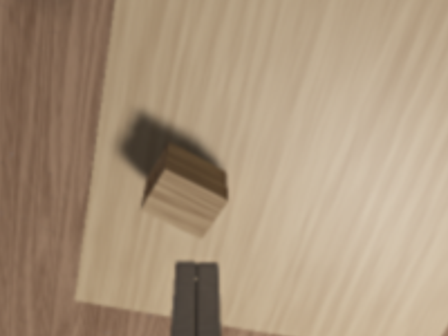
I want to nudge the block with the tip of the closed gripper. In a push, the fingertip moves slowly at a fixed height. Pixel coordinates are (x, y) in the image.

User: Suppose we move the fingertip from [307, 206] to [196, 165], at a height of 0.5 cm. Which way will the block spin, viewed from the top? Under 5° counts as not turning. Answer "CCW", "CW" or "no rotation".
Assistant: CCW

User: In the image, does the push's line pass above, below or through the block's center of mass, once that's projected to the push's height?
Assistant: Above it

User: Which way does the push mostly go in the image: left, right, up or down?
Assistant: left
